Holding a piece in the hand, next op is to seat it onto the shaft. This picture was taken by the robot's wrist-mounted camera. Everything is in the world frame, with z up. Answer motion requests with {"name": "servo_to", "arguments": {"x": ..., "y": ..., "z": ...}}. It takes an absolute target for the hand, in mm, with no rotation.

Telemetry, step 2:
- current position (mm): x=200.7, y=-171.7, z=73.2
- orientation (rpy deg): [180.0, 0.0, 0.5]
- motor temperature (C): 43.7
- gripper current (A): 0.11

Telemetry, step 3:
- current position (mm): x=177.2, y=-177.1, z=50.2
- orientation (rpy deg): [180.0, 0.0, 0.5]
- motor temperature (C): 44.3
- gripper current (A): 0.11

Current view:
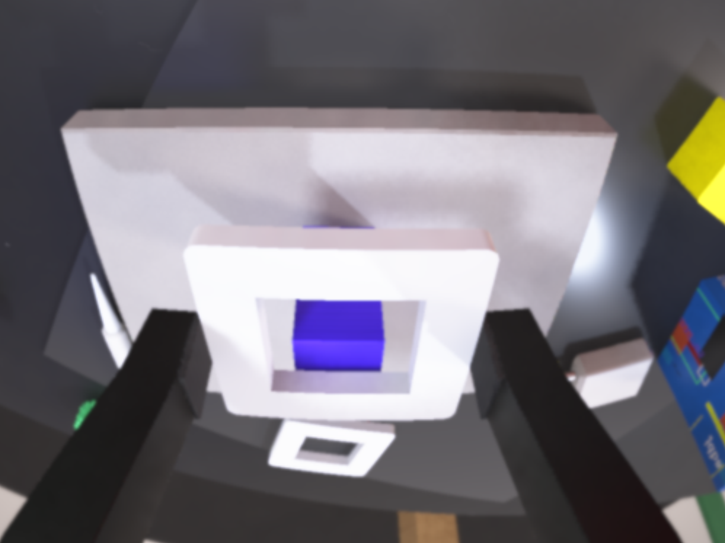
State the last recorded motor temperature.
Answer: 44.3 C

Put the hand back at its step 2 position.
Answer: {"name": "servo_to", "arguments": {"x": 200.7, "y": -171.7, "z": 73.2}}

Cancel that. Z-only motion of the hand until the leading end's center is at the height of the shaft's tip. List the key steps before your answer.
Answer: Now at x=177.2, y=-177.1, z=50.2
Move by x=0.0, y=0.0, z=-2.0
x: 177.2 + 0.0 = 177.2
y: -177.1 + 0.0 = -177.1
z: 50.2 - 2.0 = 48.2
Answer: {"name": "servo_to", "arguments": {"x": 177.2, "y": -177.1, "z": 48.2}}
